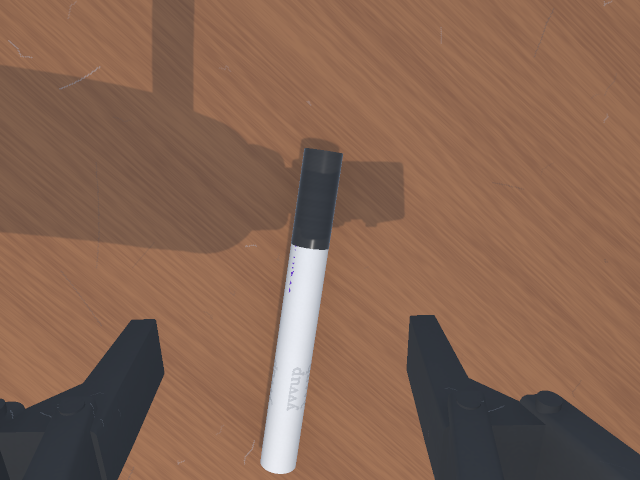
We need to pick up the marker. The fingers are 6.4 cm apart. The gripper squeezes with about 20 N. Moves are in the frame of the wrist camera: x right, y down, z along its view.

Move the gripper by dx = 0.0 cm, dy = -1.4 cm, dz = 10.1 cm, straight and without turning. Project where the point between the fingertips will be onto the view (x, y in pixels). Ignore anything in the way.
[299, 268]

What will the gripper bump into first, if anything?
The table

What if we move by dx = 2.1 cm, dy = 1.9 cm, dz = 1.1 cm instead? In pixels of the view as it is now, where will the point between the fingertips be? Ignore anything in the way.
[363, 404]

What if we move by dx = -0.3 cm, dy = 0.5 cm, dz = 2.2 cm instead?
[278, 347]

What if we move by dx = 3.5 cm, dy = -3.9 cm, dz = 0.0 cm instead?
[417, 193]

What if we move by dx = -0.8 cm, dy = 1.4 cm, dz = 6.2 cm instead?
[274, 349]

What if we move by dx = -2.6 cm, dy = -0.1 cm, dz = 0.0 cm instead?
[184, 340]

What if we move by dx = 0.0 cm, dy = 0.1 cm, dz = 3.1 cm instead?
[290, 327]

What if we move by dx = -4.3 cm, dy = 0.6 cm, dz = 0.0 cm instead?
[116, 369]
